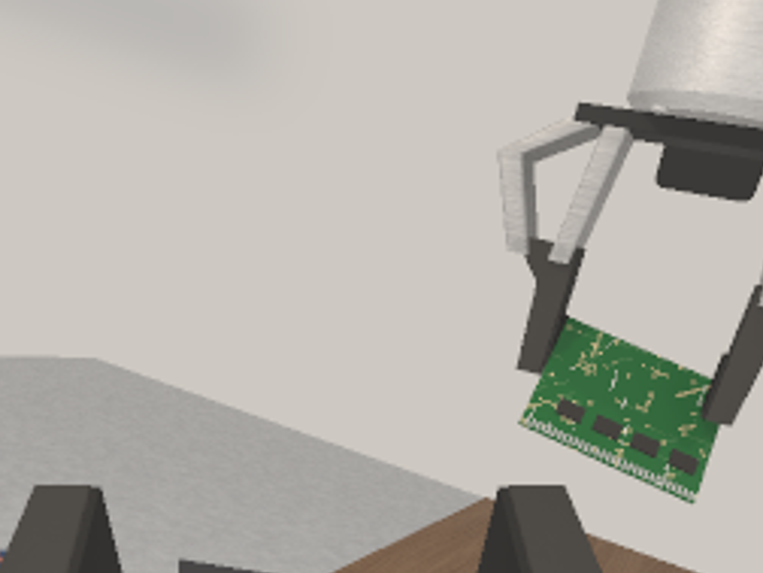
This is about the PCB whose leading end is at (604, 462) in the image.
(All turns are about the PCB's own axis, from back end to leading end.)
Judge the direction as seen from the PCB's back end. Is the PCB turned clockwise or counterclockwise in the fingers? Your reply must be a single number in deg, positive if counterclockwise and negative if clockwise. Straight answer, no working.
13
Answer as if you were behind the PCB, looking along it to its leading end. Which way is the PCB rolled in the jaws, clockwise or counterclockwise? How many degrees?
counterclockwise, 13 deg
